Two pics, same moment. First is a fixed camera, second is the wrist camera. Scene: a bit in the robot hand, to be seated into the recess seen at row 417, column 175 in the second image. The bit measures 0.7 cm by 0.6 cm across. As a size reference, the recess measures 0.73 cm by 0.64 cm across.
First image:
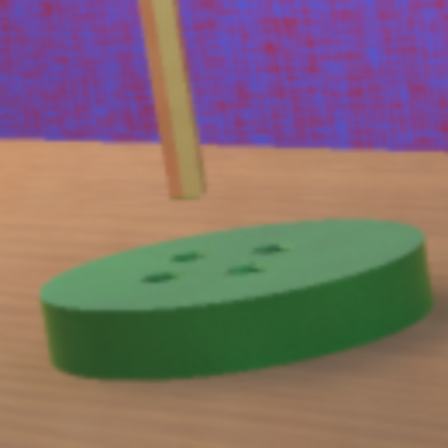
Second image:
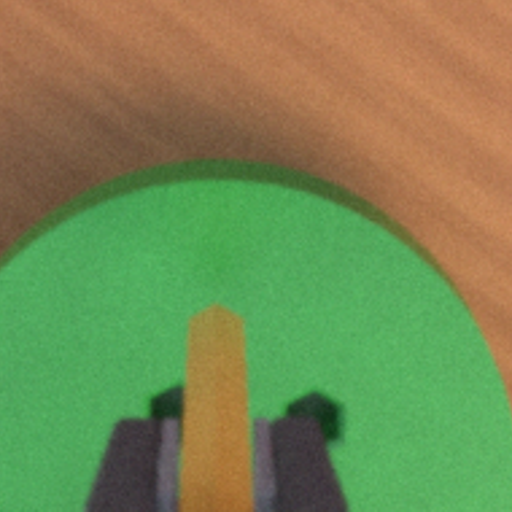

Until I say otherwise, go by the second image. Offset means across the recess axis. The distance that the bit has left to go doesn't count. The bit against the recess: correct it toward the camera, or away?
away

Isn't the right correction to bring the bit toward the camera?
No

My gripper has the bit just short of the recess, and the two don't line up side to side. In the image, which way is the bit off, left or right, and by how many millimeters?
Right, 4.3 mm

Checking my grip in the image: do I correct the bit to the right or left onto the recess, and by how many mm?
Left, 4.3 mm
